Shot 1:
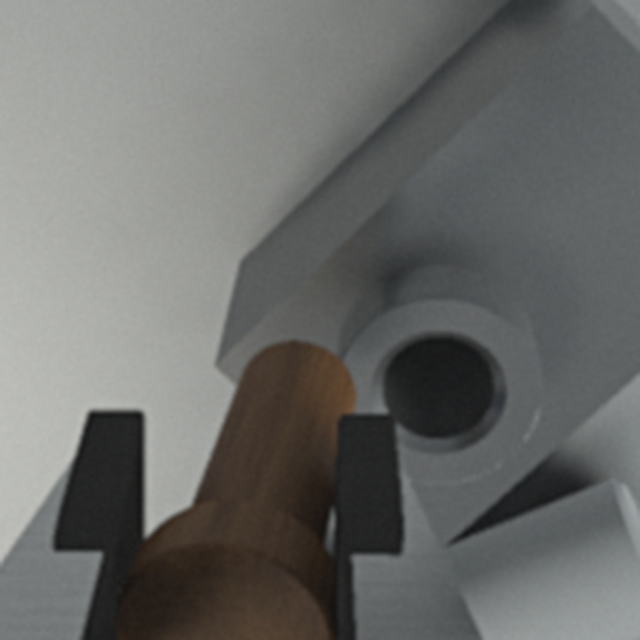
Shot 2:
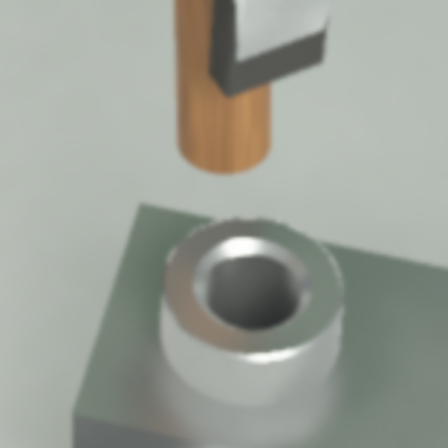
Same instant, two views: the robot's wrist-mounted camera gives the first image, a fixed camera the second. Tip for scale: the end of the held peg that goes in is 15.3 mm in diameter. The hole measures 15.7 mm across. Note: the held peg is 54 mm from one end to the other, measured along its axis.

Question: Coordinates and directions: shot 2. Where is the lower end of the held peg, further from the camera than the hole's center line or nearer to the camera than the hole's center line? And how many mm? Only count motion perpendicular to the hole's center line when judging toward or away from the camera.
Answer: 18.6 mm further
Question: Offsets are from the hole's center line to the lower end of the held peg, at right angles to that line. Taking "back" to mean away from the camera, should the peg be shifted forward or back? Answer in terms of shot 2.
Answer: forward
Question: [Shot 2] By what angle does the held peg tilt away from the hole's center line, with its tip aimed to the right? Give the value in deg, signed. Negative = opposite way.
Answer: 2
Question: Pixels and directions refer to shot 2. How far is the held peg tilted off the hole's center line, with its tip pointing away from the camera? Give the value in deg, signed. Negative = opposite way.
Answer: -4
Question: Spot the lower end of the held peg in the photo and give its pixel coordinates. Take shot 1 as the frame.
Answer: [297, 395]
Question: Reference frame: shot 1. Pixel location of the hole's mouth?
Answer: [438, 393]
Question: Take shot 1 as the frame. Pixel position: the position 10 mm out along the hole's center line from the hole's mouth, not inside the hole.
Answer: [440, 427]
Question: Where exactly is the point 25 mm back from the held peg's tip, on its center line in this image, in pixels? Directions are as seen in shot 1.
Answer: [267, 494]
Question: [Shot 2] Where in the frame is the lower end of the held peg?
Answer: [224, 140]
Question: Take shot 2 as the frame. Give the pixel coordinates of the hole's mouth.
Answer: [252, 285]
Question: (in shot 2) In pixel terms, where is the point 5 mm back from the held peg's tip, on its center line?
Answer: [223, 117]
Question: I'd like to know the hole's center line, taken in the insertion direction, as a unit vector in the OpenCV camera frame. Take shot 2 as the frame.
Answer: [0.02, 0.82, 0.57]
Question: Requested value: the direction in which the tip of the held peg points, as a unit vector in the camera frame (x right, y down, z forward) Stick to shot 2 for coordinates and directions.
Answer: [0.06, 0.86, 0.51]
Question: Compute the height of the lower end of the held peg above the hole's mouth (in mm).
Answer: 12.2
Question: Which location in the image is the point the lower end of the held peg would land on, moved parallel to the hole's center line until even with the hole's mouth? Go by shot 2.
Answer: [222, 192]
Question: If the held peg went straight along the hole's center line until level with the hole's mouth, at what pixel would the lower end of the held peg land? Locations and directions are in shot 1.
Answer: [302, 354]
